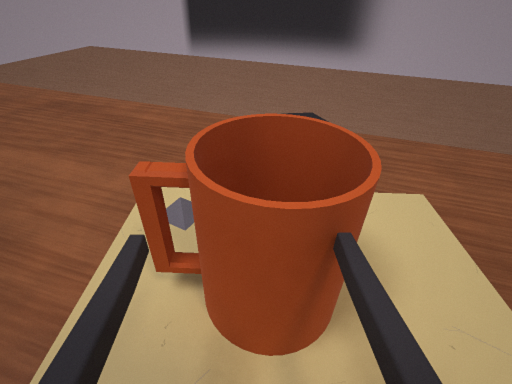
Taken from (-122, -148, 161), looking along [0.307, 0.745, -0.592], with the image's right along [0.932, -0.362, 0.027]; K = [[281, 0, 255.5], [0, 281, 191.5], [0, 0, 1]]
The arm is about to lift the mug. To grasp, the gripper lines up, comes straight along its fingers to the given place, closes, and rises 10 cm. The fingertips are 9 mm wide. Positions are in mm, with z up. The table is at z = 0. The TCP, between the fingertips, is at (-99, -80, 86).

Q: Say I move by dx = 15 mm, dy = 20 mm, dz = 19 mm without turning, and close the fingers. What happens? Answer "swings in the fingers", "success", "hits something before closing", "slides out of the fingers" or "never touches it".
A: hits something before closing

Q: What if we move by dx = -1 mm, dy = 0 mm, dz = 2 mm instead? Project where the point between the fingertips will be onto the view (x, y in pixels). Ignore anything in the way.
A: (239, 238)

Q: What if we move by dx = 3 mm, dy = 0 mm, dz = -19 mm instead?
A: (249, 273)

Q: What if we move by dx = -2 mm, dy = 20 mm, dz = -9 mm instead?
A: (222, 225)
